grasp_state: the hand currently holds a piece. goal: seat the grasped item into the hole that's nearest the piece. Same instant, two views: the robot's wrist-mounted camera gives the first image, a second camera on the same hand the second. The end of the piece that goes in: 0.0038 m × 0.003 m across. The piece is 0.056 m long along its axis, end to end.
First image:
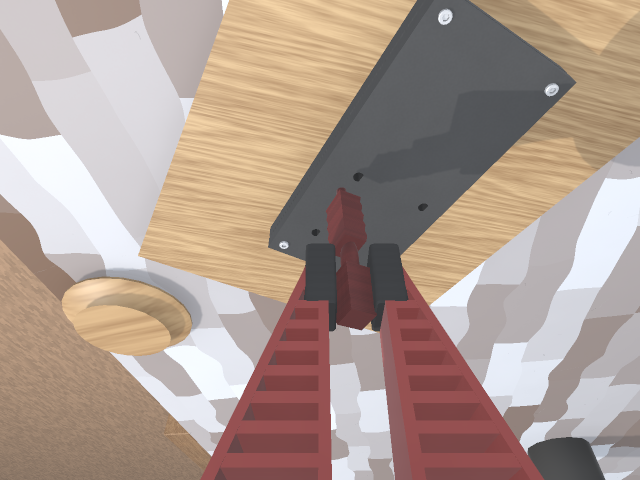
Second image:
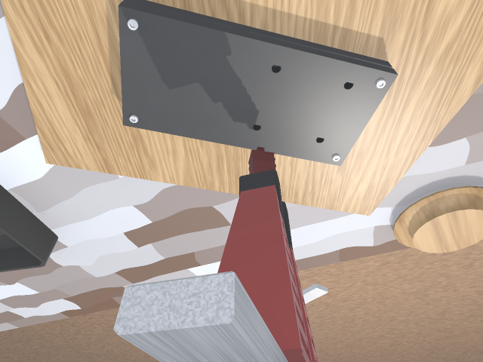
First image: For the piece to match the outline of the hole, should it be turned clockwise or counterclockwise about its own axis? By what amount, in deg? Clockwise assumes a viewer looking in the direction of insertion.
Unclear from this view: probably between 18° clockwise and 12° counterclockwise. I'd look again from closer, or from another side.
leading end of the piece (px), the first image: [341, 191]
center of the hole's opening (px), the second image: [256, 127]

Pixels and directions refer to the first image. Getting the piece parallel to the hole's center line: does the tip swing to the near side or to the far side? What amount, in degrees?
far side, 1°
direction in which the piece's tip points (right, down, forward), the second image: [0.00, -0.68, 0.73]
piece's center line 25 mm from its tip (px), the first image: [347, 239]
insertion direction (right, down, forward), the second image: [0.00, -0.71, 0.70]
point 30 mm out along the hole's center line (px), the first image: [364, 230]
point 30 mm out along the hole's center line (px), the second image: [259, 167]
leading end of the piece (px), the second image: [260, 148]
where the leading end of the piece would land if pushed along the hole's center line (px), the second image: [259, 137]
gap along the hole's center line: 8.9 mm
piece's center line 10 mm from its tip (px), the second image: [261, 161]
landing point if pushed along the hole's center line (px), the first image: [340, 176]
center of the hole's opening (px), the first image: [358, 177]

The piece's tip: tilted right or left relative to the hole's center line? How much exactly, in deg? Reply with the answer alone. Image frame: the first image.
left, 2°

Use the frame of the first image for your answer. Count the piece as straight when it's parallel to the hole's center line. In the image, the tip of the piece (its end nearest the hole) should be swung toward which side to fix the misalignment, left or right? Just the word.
right
